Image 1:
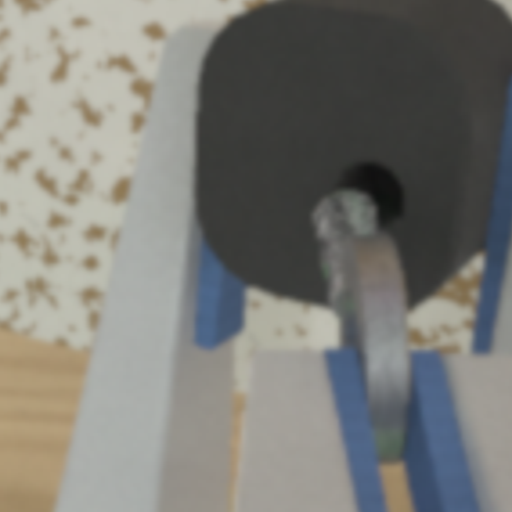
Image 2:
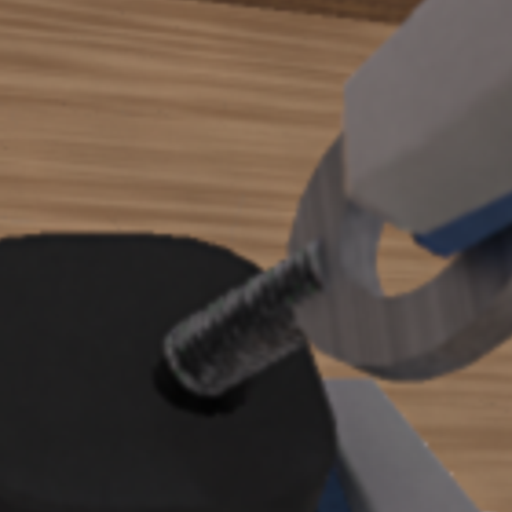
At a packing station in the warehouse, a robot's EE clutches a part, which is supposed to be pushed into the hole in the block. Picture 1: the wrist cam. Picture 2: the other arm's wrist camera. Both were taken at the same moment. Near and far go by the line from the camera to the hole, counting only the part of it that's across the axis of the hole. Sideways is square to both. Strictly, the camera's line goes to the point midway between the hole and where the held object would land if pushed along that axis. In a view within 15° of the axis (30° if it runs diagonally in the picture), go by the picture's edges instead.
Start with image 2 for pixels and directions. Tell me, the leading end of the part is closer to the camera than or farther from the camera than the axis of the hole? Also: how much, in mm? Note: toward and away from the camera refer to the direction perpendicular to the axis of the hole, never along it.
1.3 mm closer

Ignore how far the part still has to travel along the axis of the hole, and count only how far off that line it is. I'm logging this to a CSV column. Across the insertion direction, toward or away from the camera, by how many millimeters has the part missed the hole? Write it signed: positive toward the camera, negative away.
1.3

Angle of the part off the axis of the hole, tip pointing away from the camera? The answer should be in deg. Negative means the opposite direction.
4

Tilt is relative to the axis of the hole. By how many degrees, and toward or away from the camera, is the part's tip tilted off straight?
4 degrees, away from the camera.

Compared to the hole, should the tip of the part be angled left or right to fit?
Right.

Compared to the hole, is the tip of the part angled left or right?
Left.
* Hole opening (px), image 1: [369, 197]
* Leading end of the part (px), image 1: [344, 214]
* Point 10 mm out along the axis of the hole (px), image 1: [320, 233]
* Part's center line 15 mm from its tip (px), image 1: [367, 327]
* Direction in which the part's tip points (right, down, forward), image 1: [0.02, -0.65, 0.76]
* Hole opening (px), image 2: [201, 379]
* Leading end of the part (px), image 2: [194, 361]
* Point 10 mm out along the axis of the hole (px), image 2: [234, 259]
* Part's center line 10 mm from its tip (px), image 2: [317, 288]
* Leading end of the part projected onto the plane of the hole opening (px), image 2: [186, 389]
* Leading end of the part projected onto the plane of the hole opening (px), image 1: [356, 205]
